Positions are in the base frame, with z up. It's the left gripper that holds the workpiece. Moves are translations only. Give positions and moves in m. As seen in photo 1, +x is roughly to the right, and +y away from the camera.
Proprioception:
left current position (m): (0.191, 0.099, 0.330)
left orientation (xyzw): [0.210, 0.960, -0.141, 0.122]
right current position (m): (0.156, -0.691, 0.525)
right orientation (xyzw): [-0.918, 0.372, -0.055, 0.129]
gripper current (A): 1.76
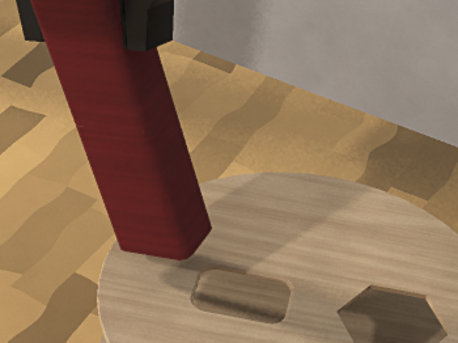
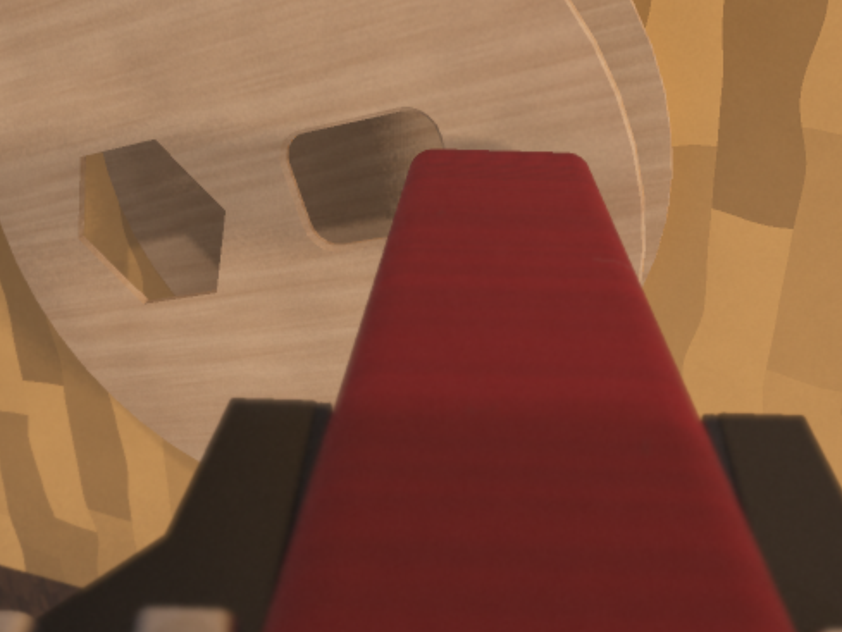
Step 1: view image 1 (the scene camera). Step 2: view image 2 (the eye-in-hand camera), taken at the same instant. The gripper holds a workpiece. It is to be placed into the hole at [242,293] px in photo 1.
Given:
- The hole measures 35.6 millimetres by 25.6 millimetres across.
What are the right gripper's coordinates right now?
(0.156, -0.691, 0.525)

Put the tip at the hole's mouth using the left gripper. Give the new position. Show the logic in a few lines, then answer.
Now at (0.191, 0.099, 0.330)
Move by (0.032, -0.008, -0.016)
x: 0.191 + 0.032 = 0.223
y: 0.099 - 0.008 = 0.091
z: 0.330 - 0.016 = 0.314
=> (0.223, 0.091, 0.314)

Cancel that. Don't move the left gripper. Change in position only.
(0.000, 0.000, 0.000)
